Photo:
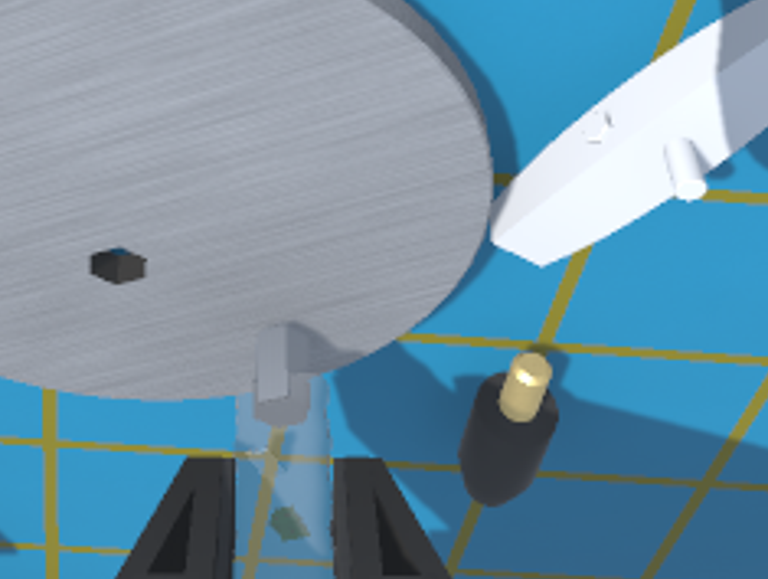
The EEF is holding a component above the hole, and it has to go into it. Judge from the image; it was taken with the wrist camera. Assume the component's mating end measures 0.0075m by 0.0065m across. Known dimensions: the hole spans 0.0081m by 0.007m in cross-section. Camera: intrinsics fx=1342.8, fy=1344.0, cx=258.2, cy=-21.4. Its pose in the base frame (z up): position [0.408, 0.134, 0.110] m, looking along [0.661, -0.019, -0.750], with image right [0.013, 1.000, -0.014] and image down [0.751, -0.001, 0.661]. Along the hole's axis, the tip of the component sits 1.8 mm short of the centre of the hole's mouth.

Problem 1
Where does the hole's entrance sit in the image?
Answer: [117, 266]
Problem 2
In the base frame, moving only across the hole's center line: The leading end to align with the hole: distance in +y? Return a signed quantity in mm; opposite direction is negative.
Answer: -21
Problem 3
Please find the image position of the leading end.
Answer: [281, 340]
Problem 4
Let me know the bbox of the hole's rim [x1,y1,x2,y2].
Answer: [89, 247, 146, 284]
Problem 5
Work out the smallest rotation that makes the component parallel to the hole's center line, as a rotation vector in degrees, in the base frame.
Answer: [1, 0, 0]
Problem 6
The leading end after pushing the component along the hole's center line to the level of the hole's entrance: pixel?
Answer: [281, 328]
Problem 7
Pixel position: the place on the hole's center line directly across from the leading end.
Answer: [116, 278]
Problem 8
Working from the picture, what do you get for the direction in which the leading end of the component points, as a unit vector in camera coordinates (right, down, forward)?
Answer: [0.00, -0.66, 0.75]
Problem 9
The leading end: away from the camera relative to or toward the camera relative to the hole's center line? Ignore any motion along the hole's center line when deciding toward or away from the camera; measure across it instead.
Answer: away
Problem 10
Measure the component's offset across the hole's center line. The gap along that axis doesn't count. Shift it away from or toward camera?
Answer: Toward
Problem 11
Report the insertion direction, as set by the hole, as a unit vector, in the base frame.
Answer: [0.00, 0.00, -1.00]
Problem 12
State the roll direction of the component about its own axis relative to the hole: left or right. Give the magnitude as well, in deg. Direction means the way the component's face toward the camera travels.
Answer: right, 2°
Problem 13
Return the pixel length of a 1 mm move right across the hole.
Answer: 8.0
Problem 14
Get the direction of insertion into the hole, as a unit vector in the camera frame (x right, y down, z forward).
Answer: [0.01, -0.66, 0.75]
